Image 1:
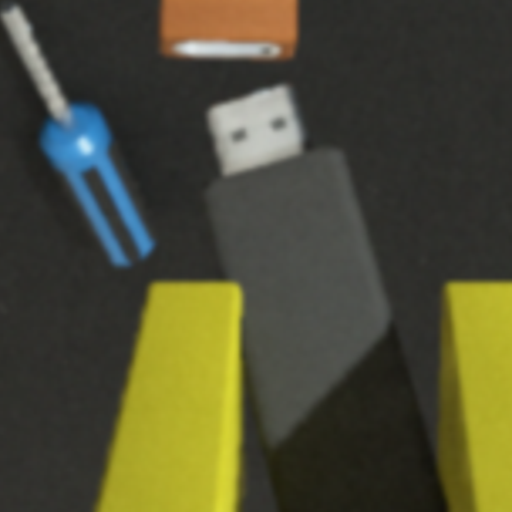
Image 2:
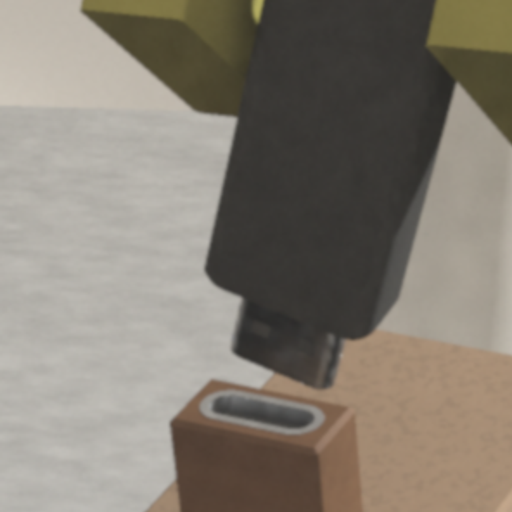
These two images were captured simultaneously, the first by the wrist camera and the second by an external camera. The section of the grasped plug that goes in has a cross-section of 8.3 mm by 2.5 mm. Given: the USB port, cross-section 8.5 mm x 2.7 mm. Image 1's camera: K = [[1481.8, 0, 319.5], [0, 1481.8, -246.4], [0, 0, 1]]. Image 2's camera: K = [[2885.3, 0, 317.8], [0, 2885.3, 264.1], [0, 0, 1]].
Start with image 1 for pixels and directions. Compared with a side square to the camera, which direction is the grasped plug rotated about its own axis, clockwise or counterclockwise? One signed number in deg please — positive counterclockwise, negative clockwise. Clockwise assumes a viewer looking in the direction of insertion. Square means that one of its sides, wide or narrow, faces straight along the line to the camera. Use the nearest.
-2
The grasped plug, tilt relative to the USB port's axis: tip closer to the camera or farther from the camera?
farther
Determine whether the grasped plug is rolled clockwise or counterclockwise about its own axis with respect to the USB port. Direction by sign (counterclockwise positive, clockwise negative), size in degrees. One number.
5
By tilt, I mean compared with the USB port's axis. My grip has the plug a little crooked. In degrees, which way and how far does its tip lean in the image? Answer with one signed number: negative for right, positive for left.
16°
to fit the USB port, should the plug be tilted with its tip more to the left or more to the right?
right
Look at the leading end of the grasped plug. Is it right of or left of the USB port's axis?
right
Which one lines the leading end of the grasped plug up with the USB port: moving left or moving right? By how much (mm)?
2.2 mm left
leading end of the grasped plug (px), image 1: (249, 98)
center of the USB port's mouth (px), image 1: (227, 49)
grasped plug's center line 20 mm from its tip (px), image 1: (311, 320)
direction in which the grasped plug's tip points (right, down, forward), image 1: [-0.28, -0.84, 0.46]
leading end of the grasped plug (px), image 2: (281, 366)
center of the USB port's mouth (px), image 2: (261, 412)
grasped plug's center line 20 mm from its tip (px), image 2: (337, 136)
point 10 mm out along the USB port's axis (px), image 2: (249, 295)
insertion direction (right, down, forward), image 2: [0.08, 0.87, 0.49]
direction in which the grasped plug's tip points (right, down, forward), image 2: [-0.20, 0.82, 0.54]
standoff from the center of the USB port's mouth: 4.5 mm
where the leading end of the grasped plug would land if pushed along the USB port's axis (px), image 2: (286, 419)
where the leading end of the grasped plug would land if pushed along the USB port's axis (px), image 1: (250, 50)
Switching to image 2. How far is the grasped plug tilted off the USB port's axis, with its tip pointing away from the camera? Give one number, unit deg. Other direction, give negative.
5
